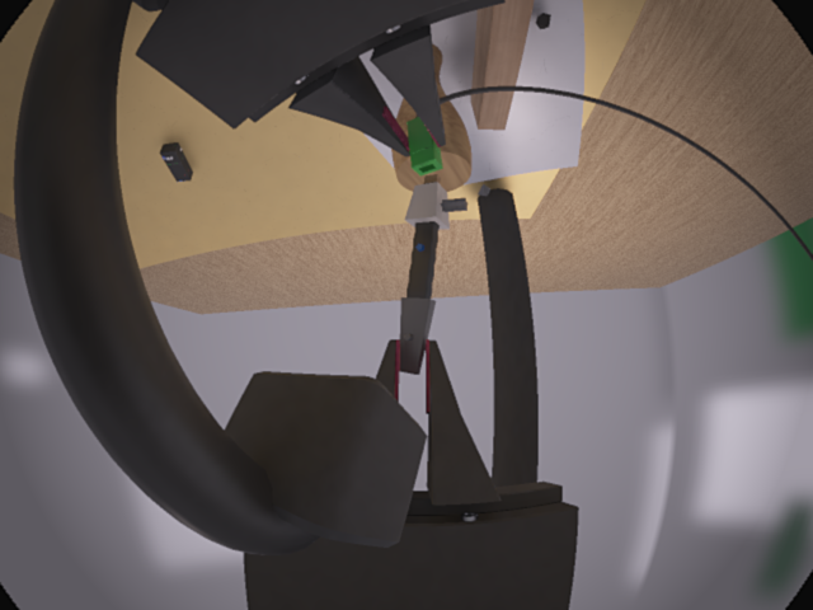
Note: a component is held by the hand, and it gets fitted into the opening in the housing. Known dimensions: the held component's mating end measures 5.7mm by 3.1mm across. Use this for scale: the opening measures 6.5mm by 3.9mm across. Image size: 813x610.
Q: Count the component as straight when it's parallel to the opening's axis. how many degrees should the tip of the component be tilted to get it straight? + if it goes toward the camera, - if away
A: -2°
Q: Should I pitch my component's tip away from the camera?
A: Yes.
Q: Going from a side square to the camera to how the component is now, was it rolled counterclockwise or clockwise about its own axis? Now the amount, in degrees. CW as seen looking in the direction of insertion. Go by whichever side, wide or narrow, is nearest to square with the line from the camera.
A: Unclear from this view: somewhere between 23° counterclockwise and 62° counterclockwise. I'd look again from closer, or from another side.
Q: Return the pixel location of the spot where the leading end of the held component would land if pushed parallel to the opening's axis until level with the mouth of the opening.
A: (431, 168)
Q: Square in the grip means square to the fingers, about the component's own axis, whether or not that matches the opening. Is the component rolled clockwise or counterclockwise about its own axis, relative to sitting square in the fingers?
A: counterclockwise
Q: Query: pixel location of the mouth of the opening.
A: (427, 168)
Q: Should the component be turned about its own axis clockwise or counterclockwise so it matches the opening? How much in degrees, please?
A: Can't tell exactly from this view: somewhere between 12° clockwise and 27° counterclockwise. I'd look again from closer, or from another side.
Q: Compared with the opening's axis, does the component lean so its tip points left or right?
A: right
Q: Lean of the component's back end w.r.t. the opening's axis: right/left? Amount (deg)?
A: 11° left
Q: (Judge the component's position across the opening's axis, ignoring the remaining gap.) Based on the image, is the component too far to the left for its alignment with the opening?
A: No
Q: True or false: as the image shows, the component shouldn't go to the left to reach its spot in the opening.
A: False
